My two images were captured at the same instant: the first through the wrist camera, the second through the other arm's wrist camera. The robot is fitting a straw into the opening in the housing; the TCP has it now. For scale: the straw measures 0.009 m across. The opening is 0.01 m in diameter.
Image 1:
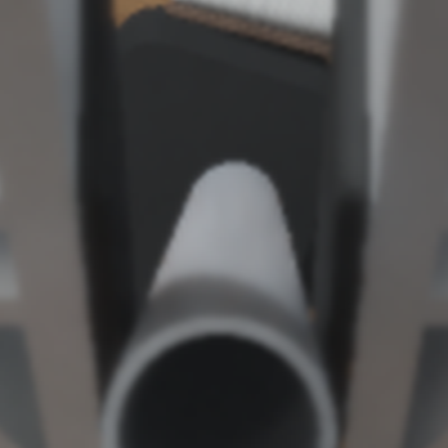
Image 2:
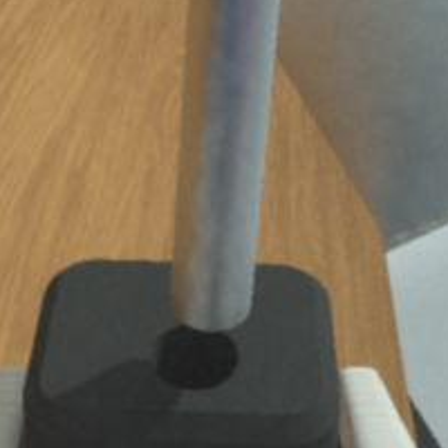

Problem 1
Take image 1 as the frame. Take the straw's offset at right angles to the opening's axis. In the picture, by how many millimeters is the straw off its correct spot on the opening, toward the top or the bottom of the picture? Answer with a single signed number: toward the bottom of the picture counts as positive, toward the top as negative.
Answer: -1.8 mm

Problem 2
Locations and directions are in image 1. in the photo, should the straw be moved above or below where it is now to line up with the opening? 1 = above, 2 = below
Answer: 2

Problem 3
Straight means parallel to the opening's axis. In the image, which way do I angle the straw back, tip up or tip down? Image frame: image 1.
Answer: Tip up

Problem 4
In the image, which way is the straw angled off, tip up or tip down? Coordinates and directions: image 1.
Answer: Tip down

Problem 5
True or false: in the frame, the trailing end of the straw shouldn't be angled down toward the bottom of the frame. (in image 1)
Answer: False
